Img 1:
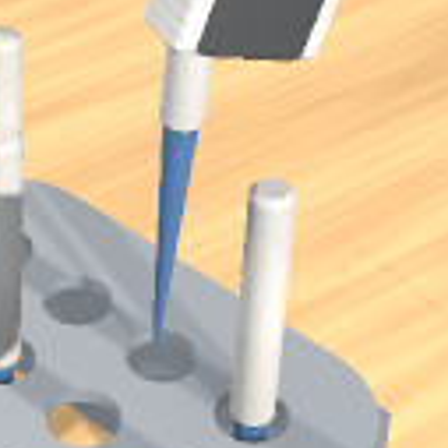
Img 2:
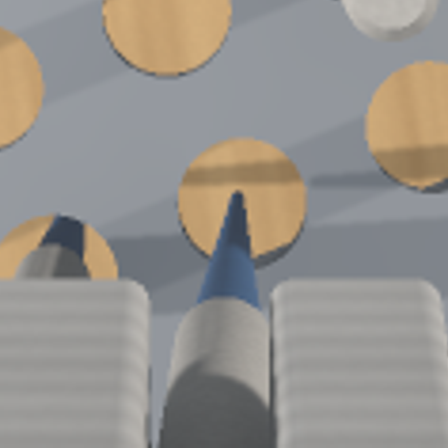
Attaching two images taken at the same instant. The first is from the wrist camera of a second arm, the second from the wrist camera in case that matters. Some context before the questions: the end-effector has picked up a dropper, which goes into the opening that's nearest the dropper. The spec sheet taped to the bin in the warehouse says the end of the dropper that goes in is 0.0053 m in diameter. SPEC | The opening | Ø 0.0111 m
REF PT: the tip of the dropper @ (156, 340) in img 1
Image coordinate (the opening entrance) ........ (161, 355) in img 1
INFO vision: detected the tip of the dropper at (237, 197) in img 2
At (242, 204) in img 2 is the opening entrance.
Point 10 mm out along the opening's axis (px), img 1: (164, 304)
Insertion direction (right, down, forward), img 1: [-0.04, 0.89, 0.46]
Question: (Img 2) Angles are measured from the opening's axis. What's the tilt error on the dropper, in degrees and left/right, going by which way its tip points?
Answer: 1.9° right
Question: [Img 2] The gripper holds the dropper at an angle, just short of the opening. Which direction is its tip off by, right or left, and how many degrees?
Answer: Right, 1.9 degrees
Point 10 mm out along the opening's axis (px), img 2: (244, 230)
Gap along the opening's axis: 3.9 mm
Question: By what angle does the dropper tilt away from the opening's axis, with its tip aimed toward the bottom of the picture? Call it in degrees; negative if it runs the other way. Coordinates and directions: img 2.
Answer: -1.6
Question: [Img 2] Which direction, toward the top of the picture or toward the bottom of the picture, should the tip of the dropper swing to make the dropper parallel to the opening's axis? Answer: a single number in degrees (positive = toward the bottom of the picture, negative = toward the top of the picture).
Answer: 1.6
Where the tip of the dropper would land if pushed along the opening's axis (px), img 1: (154, 360)
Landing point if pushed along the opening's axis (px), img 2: (237, 187)
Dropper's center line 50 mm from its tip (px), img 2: (220, 388)
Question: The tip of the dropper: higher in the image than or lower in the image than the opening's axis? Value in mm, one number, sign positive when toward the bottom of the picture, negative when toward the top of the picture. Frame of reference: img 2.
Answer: -1.4
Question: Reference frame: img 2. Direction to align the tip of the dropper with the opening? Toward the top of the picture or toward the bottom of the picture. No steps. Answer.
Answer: Down
